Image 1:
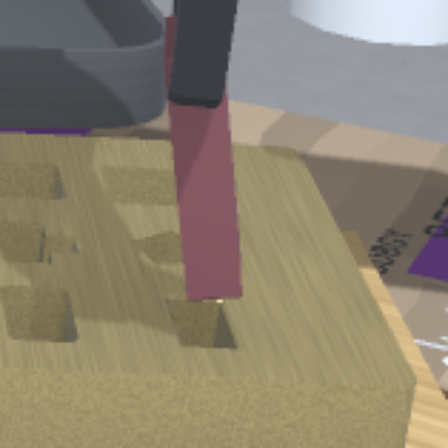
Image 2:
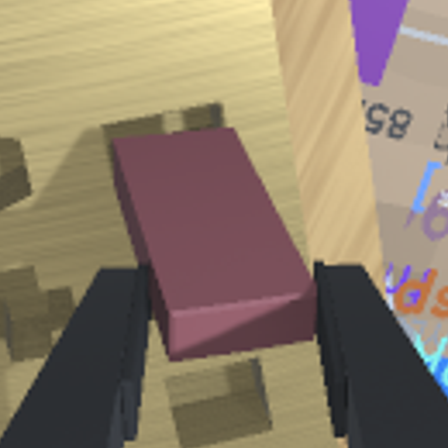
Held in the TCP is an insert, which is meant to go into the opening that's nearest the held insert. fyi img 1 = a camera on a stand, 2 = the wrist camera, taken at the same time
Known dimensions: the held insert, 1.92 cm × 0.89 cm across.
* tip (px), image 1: (214, 273)
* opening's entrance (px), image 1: (202, 321)
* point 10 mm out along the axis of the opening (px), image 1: (209, 266)
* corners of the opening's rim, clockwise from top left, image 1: (167, 295), (220, 298), (238, 347), (183, 345)
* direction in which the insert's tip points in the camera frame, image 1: [0.16, 0.88, 0.44]
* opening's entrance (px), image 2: (166, 141)
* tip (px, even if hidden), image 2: (172, 154)
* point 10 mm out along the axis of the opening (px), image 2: (175, 163)
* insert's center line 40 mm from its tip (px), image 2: (239, 316)
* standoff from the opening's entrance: 8.7 mm
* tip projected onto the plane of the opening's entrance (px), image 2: (165, 135)
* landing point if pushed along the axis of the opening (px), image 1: (207, 321)

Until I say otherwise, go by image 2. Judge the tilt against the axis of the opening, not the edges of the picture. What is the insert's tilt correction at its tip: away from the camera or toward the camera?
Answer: The tip needs 12° away from the camera.

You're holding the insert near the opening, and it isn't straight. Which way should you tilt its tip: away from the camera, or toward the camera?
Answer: away

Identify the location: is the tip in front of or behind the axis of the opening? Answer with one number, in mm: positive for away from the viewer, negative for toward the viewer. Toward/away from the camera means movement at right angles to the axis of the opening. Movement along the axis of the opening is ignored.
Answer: -1.0

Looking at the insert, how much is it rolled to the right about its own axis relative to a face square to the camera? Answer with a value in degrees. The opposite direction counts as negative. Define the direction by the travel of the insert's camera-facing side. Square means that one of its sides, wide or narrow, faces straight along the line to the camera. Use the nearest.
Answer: 18

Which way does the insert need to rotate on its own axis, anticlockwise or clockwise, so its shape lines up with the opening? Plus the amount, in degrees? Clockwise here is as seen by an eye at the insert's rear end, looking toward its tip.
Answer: anticlockwise, 8 degrees

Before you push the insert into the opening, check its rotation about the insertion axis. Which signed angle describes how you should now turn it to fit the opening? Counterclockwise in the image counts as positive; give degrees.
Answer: +8°

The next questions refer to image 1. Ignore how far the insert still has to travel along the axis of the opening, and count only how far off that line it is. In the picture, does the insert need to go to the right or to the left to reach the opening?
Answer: It needs to go to the left.
